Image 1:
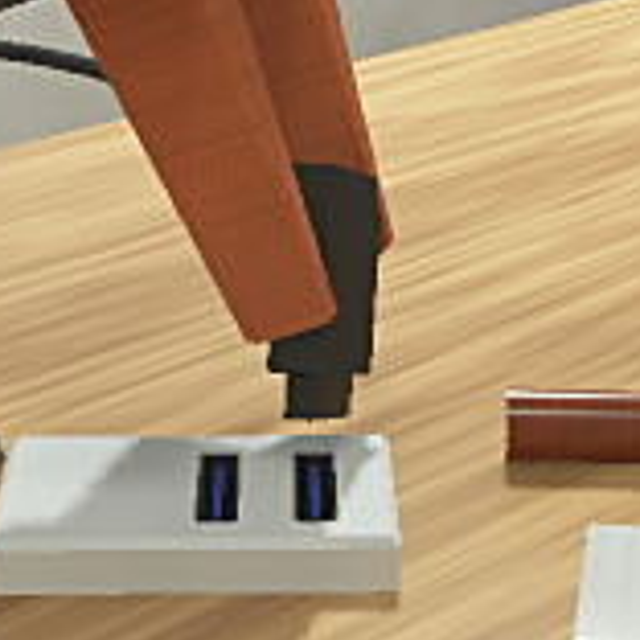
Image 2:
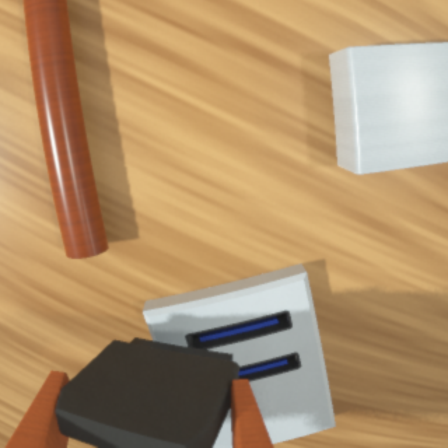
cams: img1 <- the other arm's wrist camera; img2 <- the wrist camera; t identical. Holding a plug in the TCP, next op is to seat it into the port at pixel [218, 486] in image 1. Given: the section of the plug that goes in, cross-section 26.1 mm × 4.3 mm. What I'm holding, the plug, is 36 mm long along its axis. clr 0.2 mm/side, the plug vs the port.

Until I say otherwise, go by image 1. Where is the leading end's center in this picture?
(318, 418)
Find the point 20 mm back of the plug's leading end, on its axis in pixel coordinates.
(326, 282)
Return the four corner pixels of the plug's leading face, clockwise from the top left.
(283, 419), (323, 414), (350, 416), (311, 421)
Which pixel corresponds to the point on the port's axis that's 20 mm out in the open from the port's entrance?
(214, 353)
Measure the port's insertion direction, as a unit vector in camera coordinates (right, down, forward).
[-0.01, 0.89, 0.46]
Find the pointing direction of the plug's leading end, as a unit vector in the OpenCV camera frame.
[-0.07, 0.98, 0.18]
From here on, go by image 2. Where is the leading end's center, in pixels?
(182, 352)
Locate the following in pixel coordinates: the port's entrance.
(250, 372)
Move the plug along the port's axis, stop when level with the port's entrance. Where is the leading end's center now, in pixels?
(183, 342)
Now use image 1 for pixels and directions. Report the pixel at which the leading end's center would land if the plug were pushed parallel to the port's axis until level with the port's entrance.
(318, 450)
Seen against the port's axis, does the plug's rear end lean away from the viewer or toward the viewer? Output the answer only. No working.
Away
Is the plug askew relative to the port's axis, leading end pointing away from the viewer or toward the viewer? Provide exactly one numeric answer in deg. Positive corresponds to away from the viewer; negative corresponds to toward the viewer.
-16.6
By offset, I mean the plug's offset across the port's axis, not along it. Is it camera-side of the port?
No.
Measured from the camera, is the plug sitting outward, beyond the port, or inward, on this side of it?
Outward
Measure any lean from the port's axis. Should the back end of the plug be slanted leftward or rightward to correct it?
It should be slanted leftward.
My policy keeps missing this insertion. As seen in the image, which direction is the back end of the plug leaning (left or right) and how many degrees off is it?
Right, 4.3 degrees
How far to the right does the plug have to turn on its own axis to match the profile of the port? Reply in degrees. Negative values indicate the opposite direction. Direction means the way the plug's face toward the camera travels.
14.4
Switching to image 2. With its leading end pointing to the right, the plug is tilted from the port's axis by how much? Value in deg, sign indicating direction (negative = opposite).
17.1
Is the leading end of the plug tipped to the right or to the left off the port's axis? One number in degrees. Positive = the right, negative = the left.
17.1
